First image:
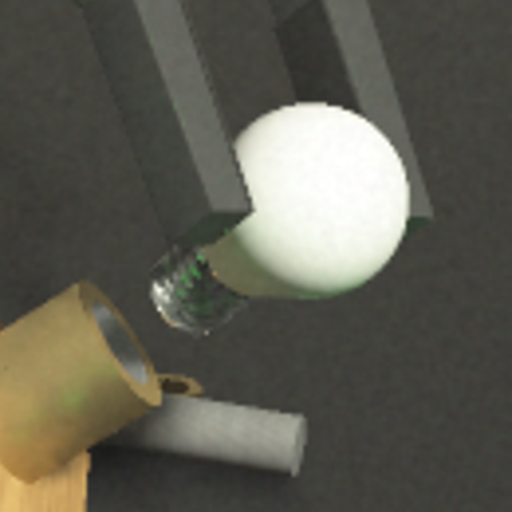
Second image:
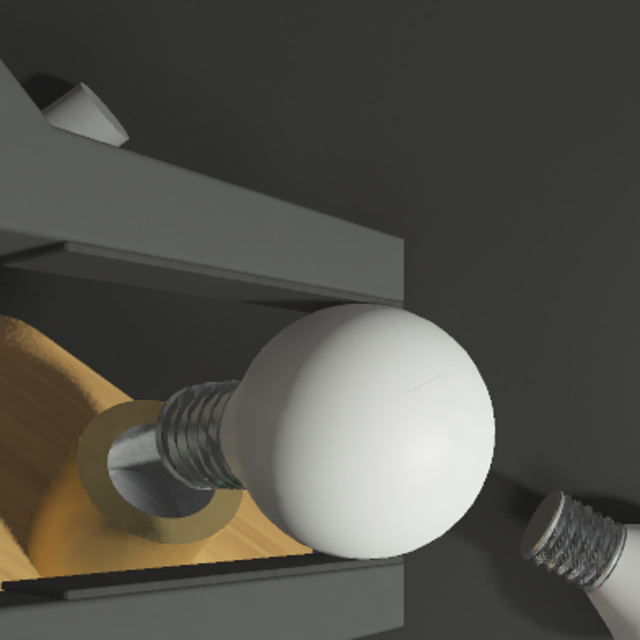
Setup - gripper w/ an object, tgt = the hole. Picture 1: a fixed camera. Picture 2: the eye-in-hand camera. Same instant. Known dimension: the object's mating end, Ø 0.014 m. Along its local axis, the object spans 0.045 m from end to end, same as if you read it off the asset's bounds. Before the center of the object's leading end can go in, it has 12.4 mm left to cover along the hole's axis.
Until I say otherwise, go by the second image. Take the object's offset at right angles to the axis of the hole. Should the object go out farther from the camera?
Yes
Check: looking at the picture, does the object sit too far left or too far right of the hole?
Too far right
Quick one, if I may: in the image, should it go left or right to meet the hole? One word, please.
left
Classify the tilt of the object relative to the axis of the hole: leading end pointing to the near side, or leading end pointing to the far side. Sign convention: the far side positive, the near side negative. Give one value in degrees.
15
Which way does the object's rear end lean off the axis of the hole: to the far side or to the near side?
near side
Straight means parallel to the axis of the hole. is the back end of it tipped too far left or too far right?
right
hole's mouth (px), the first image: (119, 342)
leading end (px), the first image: (183, 297)
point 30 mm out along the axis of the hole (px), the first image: (283, 239)
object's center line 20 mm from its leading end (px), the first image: (264, 236)
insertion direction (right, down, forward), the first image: [-0.81, 0.52, 0.29]
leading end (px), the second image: (201, 436)
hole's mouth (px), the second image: (164, 470)
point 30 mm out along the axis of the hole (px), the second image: (256, 354)
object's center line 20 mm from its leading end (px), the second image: (302, 433)
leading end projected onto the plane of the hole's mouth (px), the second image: (166, 479)
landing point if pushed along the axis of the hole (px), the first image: (115, 340)
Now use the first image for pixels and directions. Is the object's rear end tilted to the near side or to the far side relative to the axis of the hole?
near side
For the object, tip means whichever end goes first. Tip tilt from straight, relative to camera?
29° away from the camera.
